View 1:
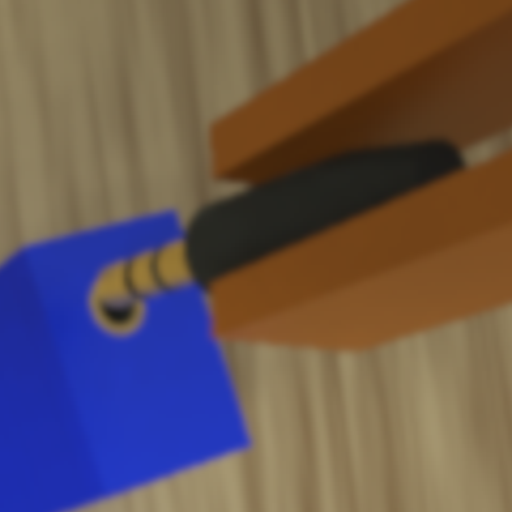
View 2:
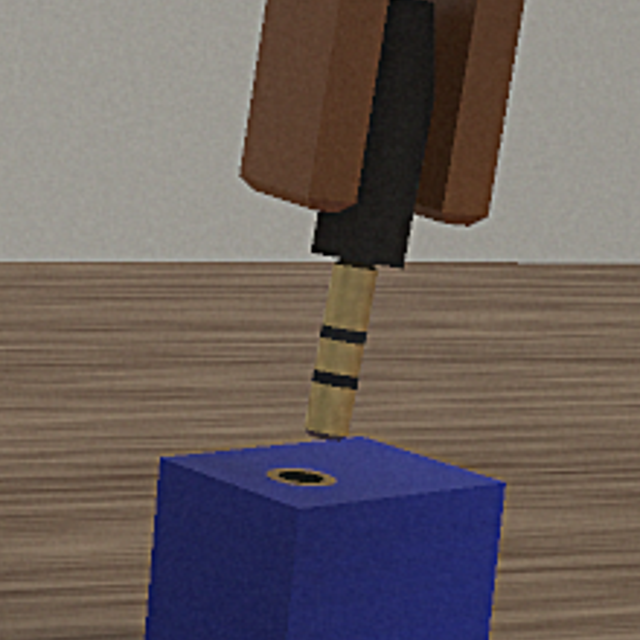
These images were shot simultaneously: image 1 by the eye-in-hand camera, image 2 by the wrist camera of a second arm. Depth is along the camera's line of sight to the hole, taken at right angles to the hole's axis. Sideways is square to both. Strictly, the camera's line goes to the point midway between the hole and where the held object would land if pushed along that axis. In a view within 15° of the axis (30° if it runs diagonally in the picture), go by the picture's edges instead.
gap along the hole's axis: 4.0 mm
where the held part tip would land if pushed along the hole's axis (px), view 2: [319, 487]
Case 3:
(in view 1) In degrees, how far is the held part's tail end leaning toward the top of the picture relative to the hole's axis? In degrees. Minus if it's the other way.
-9
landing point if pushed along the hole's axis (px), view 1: [86, 303]
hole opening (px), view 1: [117, 304]
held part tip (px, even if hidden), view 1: [110, 287]
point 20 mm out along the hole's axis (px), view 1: [259, 216]
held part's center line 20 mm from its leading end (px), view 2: [370, 184]
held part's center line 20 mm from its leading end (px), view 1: [277, 232]
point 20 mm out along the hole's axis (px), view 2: [325, 227]
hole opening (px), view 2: [301, 477]
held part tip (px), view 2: [324, 438]
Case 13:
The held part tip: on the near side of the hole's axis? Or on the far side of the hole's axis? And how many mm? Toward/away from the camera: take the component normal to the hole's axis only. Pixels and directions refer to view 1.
2.7 mm to the near side
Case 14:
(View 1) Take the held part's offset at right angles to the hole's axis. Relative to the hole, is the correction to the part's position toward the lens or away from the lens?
Away from the lens
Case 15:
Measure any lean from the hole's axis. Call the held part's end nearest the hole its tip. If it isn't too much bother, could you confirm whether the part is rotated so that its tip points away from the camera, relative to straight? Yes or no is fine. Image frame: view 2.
No
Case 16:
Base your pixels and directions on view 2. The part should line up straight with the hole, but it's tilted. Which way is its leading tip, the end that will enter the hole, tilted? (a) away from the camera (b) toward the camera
b
